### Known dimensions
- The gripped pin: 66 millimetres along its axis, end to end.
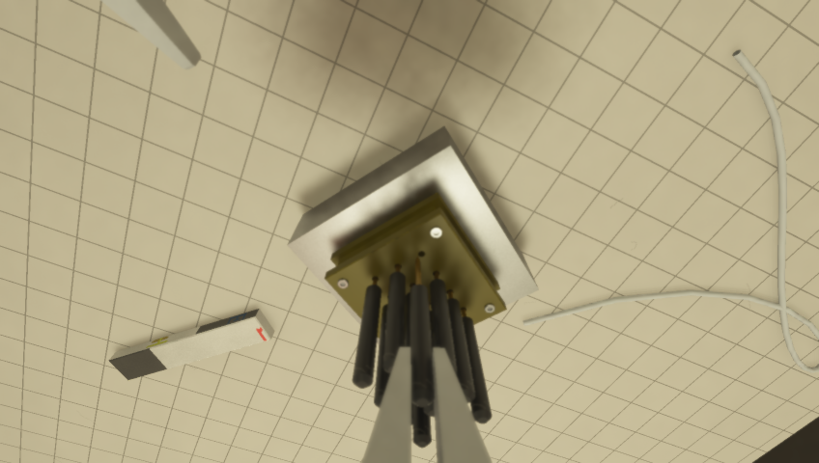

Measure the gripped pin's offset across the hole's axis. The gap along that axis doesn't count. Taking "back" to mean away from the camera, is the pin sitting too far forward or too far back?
too far back
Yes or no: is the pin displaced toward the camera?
No
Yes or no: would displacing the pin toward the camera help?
Yes
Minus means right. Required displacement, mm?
-1.5 mm
